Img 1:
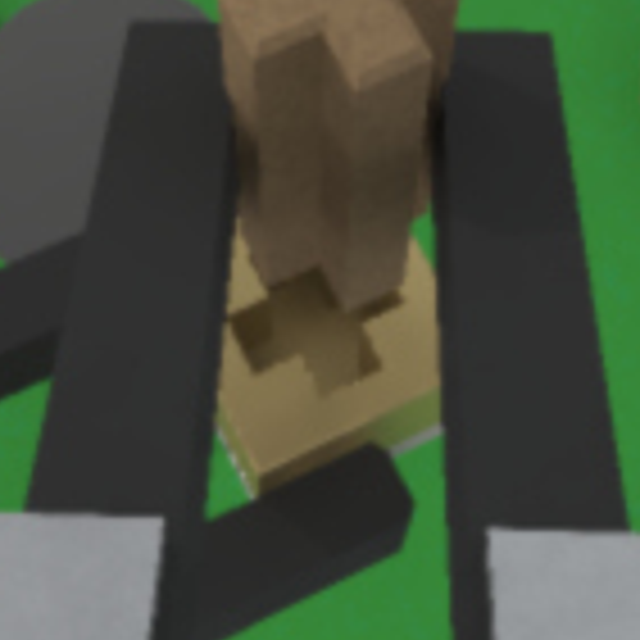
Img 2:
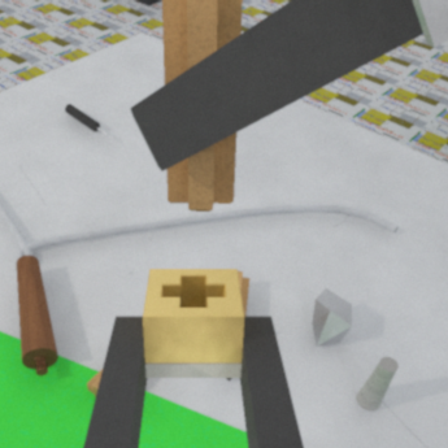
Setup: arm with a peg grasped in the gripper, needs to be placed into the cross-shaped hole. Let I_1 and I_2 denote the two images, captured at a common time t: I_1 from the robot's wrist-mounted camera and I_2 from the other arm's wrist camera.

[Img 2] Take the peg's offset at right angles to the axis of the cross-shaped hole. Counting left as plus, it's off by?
-2.1 mm
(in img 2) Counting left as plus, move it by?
2.1 mm
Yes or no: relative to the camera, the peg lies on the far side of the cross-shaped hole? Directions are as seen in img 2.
Yes
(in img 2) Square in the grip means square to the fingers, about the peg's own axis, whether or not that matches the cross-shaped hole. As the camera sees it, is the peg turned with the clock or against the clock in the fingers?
against
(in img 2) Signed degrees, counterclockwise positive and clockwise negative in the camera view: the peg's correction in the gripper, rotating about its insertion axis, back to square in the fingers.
-28°
